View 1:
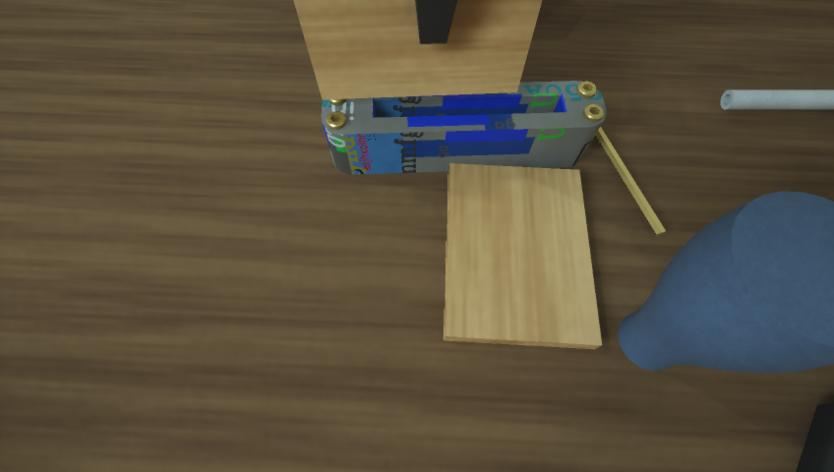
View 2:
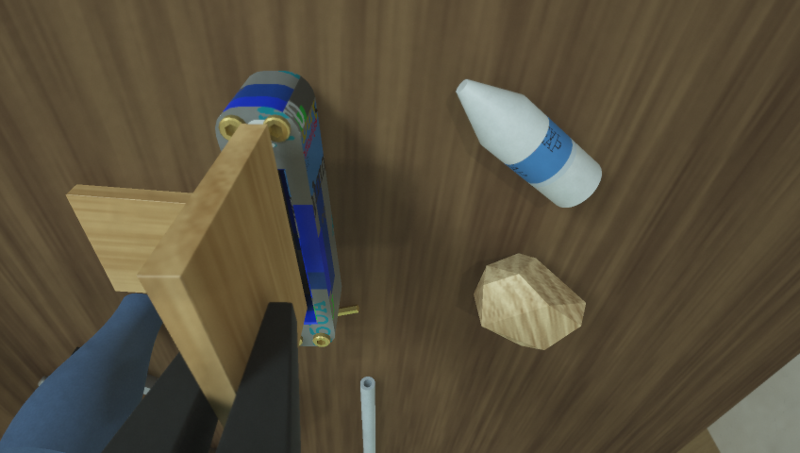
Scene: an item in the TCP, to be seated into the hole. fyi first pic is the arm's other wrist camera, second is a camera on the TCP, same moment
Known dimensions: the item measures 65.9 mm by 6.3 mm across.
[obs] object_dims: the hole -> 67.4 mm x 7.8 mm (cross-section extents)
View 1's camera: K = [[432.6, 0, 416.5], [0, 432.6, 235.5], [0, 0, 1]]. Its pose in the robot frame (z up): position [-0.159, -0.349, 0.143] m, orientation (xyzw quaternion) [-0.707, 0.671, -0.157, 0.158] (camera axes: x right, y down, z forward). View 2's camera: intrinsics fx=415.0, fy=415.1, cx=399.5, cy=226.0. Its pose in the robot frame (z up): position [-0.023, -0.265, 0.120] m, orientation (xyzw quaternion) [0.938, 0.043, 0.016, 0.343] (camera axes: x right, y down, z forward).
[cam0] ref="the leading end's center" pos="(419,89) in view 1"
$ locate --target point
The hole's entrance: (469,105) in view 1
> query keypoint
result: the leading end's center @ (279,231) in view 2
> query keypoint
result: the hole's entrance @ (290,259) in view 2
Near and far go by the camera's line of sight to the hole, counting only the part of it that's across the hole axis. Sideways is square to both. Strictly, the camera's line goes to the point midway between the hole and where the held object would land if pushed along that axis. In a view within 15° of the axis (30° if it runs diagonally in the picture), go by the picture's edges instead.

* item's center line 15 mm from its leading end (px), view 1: (419,53)
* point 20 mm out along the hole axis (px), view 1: (476,60)
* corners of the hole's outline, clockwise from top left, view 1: (374,99), (561,94), (565,111), (374,116)
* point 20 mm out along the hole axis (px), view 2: (276,308)
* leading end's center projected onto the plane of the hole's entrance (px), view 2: (284,216)
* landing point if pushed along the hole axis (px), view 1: (419,103)
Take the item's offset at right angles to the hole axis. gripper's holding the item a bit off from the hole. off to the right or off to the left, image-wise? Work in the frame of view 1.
to the left
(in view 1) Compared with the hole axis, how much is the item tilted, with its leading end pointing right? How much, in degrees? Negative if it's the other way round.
+1
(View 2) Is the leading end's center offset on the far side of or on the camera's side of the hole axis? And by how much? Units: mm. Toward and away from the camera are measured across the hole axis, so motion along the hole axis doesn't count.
17 mm to the camera's side
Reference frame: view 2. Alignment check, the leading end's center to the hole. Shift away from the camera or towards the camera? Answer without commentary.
away
